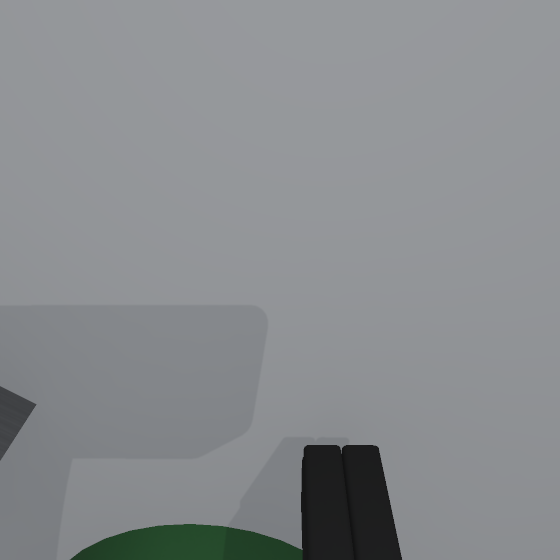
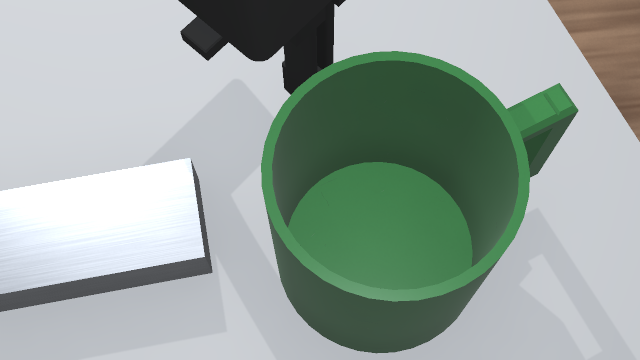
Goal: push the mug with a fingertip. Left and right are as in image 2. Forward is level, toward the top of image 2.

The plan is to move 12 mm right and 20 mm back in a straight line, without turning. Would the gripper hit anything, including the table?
Yes
